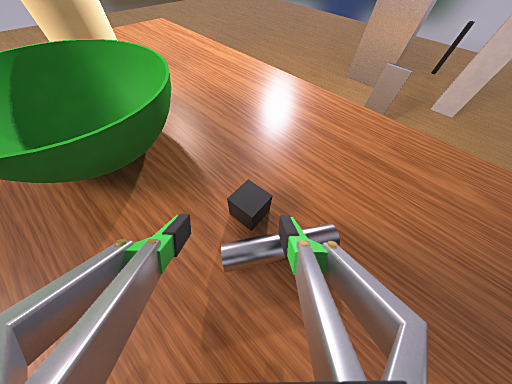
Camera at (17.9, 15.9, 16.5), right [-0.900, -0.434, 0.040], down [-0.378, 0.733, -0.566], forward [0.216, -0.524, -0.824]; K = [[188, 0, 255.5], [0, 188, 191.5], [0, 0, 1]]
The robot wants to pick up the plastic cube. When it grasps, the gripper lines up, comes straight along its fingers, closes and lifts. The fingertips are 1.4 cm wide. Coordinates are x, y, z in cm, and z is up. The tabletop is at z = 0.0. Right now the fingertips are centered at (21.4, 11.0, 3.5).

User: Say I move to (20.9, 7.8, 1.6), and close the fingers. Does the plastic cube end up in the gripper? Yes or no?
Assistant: Yes
